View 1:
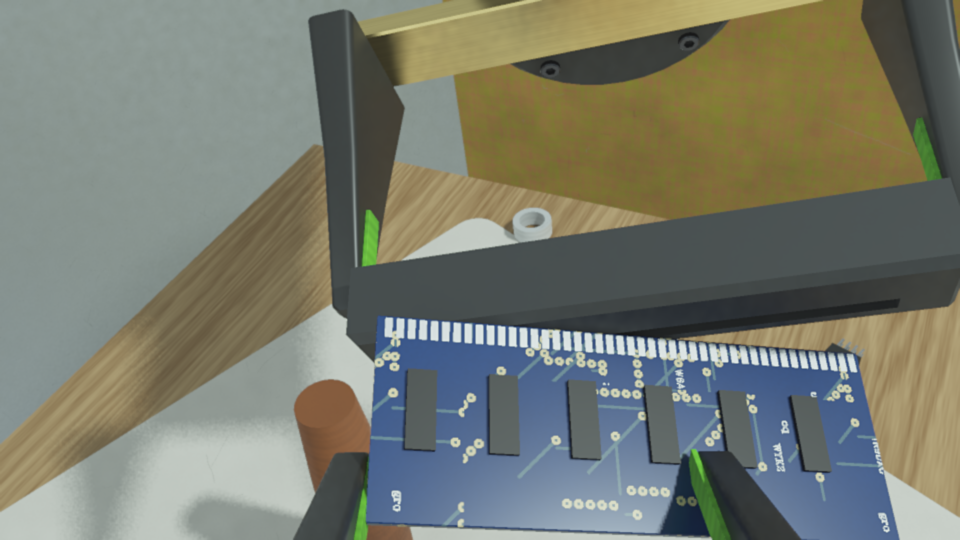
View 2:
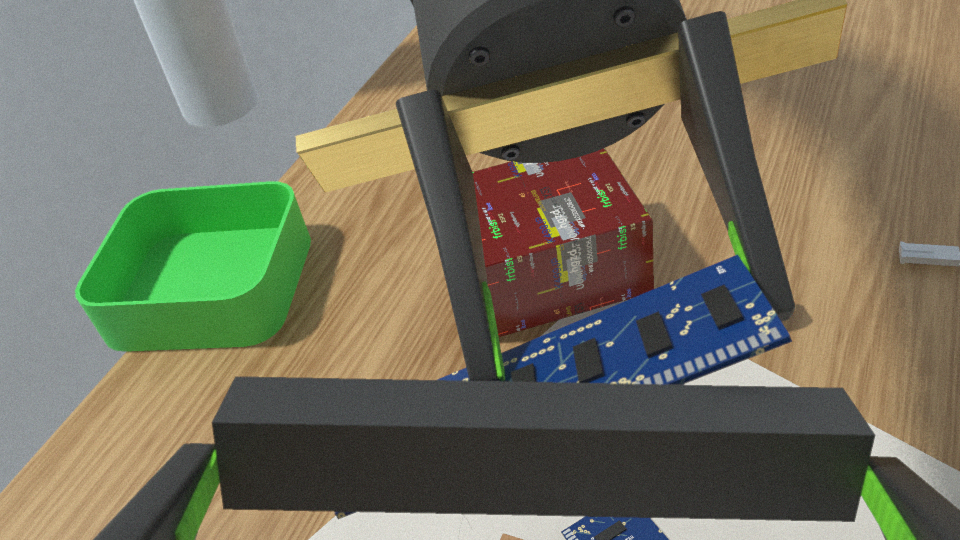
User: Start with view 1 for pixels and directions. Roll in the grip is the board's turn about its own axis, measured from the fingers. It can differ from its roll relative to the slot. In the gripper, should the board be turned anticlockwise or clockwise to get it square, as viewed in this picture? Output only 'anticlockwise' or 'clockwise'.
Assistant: anticlockwise
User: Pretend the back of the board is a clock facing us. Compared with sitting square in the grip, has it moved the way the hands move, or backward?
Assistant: It has moved the way the hands move, 10.6°.
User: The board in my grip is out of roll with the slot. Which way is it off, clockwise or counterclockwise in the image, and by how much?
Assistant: Clockwise, by 26.8°.
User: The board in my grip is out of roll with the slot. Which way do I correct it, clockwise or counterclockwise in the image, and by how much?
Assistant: Counterclockwise, by 26.8°.
